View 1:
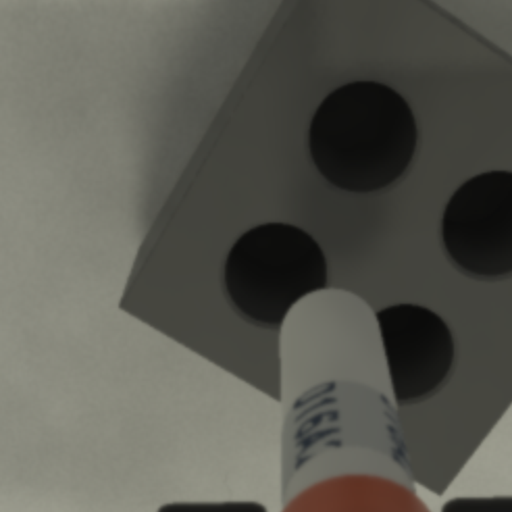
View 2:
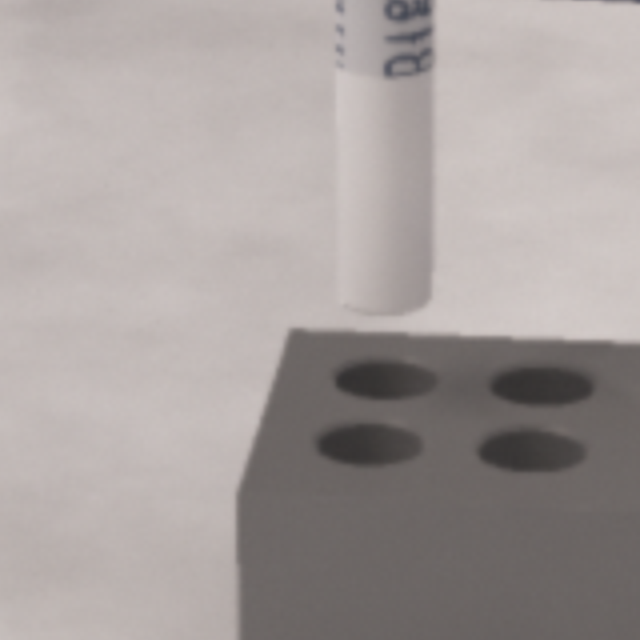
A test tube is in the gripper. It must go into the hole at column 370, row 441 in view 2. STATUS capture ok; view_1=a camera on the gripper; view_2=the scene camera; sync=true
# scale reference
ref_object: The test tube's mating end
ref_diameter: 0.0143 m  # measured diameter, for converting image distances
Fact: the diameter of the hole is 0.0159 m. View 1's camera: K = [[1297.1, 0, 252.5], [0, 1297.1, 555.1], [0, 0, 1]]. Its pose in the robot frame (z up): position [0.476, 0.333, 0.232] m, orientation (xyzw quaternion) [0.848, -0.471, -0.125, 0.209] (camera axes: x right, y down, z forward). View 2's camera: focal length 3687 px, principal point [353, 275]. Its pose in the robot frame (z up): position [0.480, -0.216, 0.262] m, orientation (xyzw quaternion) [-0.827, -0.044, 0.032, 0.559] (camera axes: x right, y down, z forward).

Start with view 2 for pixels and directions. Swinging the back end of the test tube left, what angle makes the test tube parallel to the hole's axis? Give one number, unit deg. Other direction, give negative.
0
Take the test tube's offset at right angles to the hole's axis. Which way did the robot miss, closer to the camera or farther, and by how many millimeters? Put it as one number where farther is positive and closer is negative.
+15.1 mm
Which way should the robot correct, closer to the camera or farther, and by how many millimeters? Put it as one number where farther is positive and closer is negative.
-15.1 mm
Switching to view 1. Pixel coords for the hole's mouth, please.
[404, 354]
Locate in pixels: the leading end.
[329, 335]
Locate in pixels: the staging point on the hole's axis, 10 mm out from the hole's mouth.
[409, 376]
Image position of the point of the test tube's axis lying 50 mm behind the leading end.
[346, 481]
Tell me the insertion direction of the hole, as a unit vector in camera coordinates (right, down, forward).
[0.02, -0.47, 0.88]
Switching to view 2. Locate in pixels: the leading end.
[385, 300]
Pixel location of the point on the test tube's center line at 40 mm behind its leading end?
[385, 47]
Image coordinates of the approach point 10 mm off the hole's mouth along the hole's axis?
[370, 379]
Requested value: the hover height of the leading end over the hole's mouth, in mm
16.4 mm
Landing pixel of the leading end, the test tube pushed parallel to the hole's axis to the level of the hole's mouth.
[385, 400]
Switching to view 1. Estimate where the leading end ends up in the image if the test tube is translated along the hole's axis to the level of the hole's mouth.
[325, 300]
